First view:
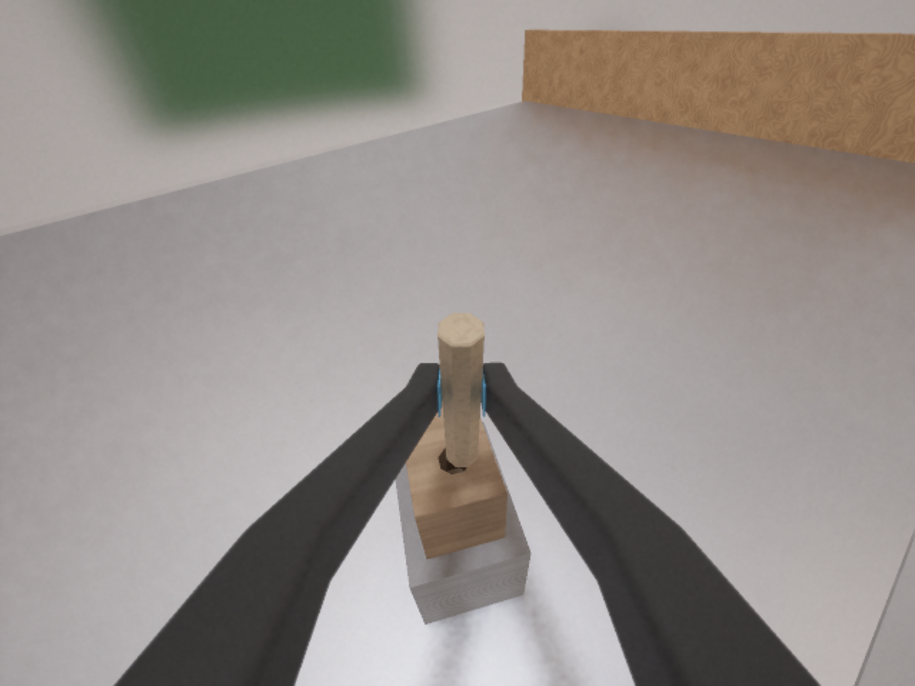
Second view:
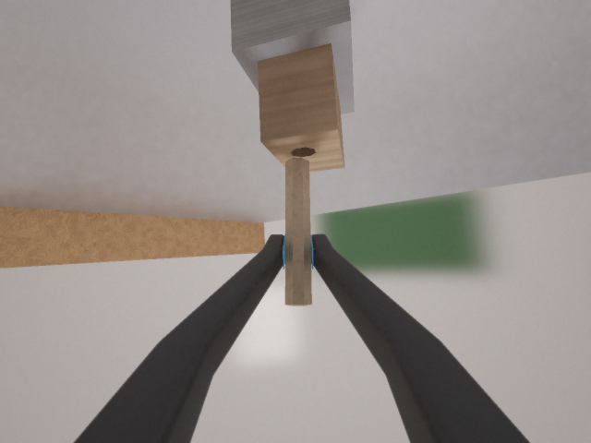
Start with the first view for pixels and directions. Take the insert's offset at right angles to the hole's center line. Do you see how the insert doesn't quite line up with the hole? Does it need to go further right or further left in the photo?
It needs to go further left.
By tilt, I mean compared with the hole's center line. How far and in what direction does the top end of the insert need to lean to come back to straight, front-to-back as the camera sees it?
6° away from the camera
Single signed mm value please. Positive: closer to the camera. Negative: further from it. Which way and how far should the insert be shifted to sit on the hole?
-1
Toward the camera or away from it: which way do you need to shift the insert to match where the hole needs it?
Away
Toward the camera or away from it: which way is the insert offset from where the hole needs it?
Toward
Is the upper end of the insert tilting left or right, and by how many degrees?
Right, 2 degrees
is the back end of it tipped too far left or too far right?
right
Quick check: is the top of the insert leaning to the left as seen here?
No.
